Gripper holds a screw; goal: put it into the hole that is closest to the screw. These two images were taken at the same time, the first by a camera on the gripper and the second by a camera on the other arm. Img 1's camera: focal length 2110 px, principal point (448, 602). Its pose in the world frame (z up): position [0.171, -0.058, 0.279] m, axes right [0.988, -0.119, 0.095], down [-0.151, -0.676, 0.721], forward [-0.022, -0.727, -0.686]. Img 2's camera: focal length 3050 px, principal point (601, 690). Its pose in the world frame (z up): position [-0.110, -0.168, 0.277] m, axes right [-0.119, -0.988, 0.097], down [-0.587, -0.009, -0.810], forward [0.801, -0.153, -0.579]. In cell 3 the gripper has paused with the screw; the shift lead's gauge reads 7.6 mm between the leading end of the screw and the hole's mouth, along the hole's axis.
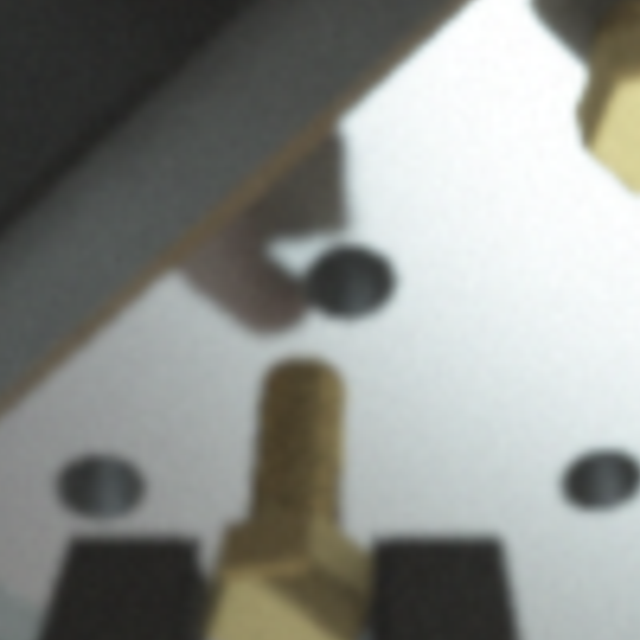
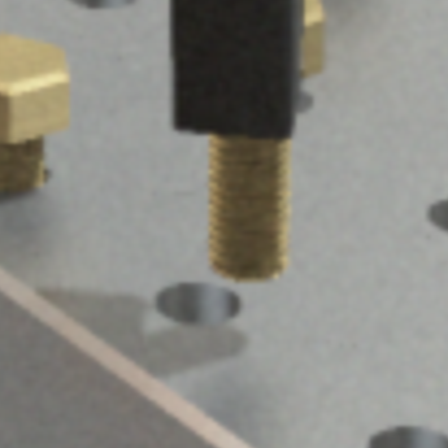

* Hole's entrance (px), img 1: (349, 283)
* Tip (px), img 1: (303, 386)
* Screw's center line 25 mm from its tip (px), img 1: (288, 587)
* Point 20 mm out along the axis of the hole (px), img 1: (365, 432)
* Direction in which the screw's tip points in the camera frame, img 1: [0.00, -0.72, 0.70]
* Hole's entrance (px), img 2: (198, 303)
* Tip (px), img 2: (248, 262)
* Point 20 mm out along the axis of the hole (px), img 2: (202, 120)
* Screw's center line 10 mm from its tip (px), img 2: (249, 174)
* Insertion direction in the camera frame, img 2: [-0.10, 0.81, 0.58]
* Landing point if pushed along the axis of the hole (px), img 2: (246, 330)
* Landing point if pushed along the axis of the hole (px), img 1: (299, 332)
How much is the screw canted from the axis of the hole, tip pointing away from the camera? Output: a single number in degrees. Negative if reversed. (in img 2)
5
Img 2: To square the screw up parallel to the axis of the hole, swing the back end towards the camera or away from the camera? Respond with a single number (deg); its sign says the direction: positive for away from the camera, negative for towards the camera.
5
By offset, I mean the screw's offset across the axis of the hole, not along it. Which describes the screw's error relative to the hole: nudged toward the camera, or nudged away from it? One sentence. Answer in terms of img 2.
It's nudged toward the camera.
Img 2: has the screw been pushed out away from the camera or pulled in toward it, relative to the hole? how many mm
pulled in toward the camera, 5.2 mm
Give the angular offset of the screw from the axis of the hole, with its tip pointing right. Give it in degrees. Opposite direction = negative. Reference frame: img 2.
1
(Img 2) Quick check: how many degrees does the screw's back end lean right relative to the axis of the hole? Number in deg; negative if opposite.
-1
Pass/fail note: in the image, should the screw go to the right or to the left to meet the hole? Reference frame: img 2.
To the left
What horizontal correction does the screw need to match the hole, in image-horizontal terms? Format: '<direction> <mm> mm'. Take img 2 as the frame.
left 4.8 mm
